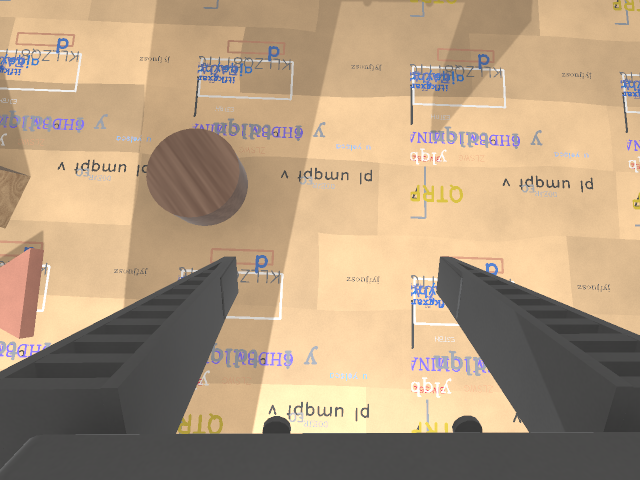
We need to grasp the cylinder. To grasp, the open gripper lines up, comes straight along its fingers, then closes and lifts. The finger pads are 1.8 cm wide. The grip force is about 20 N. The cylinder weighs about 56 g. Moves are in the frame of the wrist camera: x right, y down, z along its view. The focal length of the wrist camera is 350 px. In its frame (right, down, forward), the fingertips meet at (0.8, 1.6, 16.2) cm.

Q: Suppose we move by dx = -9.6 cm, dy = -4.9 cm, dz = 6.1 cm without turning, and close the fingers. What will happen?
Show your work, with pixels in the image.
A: Open fingertips: (109, 188) and (255, 188)
Their height above the table: 4.1 cm
Way in: clear.
Between the pads: nothing. They close 0.8 cm short of it.
Answer: The fingers miss it, and close on air.
